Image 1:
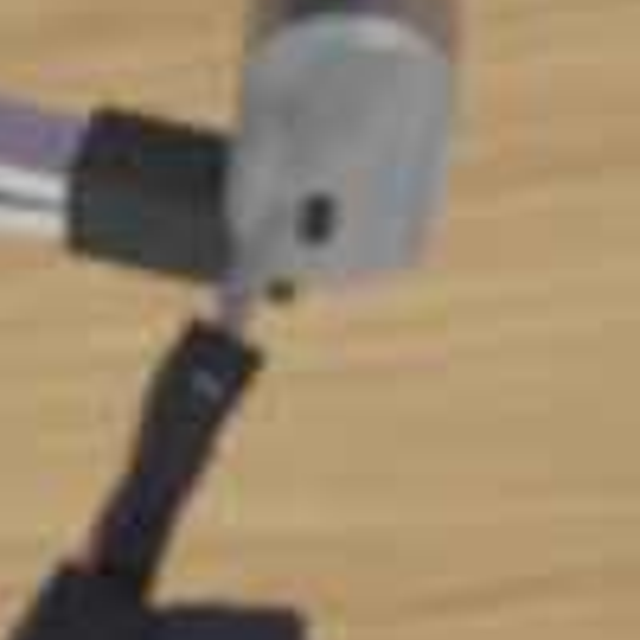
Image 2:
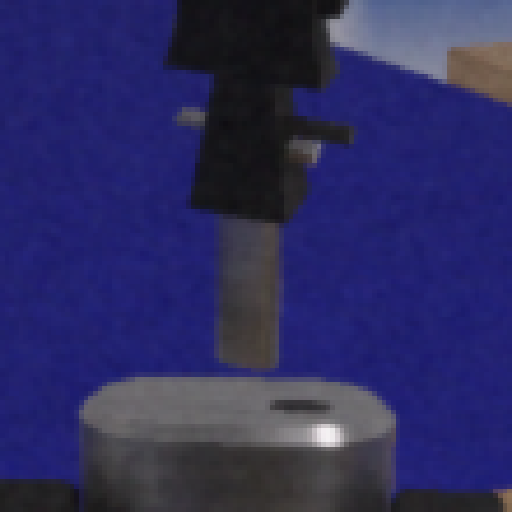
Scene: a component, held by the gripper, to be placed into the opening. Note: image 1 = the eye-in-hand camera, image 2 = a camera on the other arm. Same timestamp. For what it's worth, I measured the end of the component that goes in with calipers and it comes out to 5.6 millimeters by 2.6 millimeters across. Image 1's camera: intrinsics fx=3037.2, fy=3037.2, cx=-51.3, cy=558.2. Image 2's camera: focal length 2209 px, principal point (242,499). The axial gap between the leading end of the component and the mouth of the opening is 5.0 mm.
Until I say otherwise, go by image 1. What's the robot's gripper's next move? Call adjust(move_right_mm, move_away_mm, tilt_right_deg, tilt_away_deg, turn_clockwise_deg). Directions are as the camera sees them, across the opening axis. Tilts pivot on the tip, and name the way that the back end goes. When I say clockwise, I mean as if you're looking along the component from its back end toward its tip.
adjust(3.0, 4.9, 15, 1, -19)
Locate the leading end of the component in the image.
(276,221)
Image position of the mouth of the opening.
(316,220)
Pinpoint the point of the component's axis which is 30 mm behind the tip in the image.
(138,520)
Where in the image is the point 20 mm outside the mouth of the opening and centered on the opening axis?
(304,425)
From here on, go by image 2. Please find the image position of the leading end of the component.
(247,359)
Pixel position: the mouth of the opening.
(300,406)
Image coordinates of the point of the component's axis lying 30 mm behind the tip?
(251,27)
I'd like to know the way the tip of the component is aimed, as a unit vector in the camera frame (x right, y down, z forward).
[-0.01, 0.81, 0.58]
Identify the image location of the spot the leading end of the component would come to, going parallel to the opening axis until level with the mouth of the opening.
(245,416)
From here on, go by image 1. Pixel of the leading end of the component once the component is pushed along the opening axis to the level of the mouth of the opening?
(279,171)
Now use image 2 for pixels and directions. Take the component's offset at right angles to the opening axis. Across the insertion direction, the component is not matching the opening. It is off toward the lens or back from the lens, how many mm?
Toward the lens, 3 mm.
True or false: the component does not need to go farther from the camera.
False
